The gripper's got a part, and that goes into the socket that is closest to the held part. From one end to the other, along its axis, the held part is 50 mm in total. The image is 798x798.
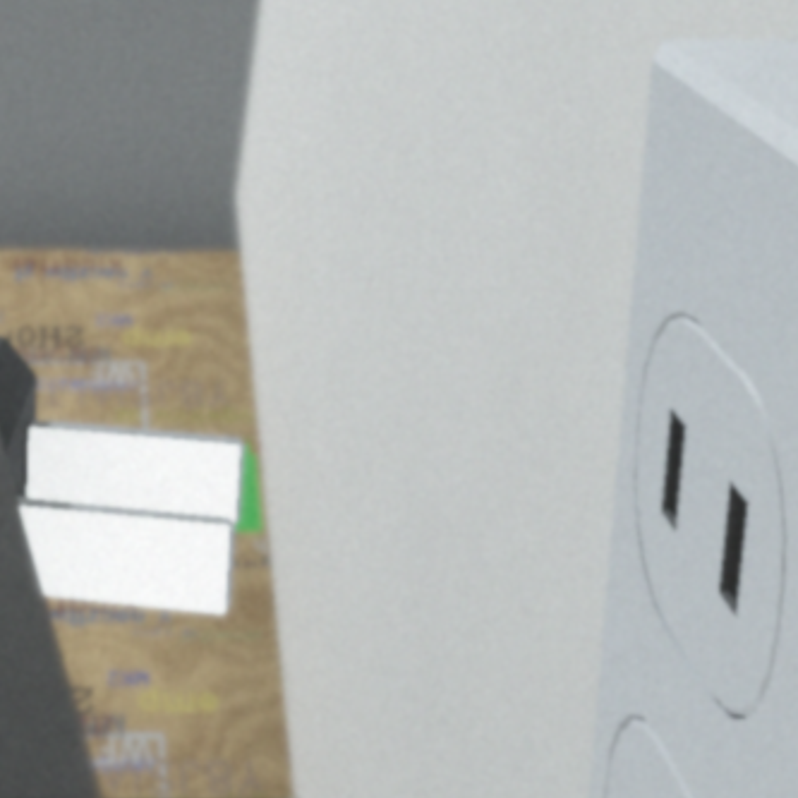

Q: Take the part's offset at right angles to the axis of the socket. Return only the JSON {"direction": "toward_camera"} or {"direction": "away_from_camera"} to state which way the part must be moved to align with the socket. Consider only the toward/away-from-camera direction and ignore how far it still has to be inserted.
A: {"direction": "away_from_camera"}
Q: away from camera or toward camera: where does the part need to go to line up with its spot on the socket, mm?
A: away from camera, 1.1 mm
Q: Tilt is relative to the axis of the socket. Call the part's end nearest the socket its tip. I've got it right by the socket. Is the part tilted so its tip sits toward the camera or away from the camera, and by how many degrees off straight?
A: Tip toward the camera, 8°
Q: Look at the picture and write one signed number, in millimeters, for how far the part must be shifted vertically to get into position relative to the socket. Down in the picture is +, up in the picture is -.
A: -1.1 mm
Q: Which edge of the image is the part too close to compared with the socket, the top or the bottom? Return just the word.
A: bottom
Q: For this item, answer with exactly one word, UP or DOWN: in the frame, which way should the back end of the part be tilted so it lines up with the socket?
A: DOWN
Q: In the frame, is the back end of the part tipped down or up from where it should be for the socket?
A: up
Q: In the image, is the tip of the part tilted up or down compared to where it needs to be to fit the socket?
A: down
